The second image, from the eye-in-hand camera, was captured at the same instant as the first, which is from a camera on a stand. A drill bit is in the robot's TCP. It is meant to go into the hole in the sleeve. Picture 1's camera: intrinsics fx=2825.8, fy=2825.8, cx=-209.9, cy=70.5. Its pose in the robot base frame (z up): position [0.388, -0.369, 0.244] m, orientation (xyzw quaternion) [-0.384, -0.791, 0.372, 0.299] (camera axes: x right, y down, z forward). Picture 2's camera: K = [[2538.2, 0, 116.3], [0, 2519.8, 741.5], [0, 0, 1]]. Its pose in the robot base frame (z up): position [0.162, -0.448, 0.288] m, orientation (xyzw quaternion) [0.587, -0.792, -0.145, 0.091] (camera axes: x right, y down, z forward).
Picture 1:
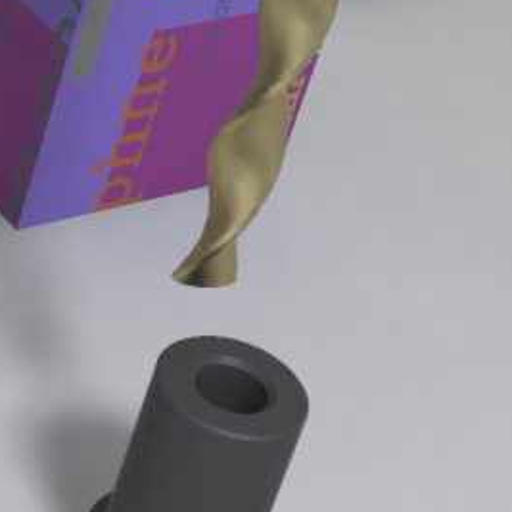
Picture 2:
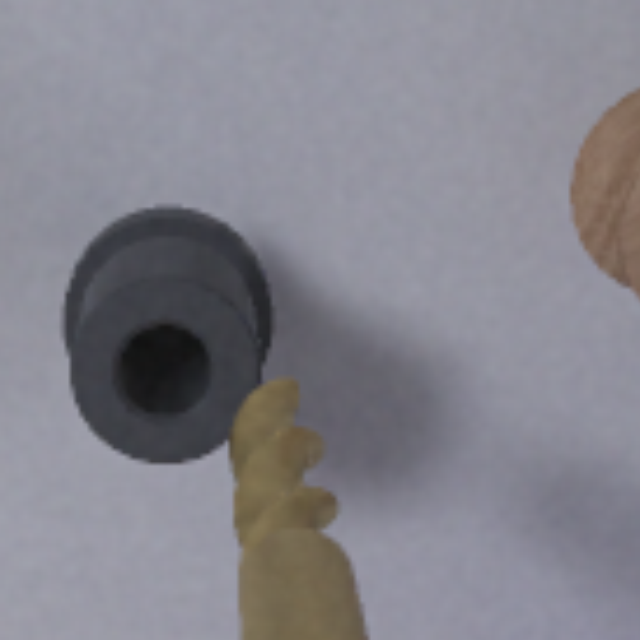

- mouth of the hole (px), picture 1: (233,384)
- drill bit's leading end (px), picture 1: (204,277)
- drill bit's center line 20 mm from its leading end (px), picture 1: (248,146)
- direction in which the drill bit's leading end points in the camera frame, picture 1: [-0.19, 0.82, 0.54]
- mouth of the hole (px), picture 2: (165,372)
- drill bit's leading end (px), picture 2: (272,417)
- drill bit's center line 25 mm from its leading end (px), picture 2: (281,478)
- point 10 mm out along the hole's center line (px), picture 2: (164,392)
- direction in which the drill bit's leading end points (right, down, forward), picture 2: [0.03, -0.34, 0.94]
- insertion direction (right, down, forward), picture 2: [0.03, -0.34, 0.94]
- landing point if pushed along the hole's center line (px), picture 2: (269,400)
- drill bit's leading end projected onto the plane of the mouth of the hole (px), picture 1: (186,328)
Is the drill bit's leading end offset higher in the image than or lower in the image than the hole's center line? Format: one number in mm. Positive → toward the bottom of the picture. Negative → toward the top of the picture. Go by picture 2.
2.8
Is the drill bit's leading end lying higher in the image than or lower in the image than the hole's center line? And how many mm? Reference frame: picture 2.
lower, 2.8 mm
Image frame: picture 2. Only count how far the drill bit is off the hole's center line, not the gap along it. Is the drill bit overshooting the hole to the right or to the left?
right
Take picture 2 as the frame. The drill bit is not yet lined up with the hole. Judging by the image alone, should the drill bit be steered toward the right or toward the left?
Toward the left
